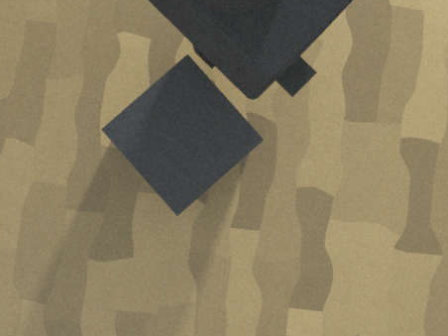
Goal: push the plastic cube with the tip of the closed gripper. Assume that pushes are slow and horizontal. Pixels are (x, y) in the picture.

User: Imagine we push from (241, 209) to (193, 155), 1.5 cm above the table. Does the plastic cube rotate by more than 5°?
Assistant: No
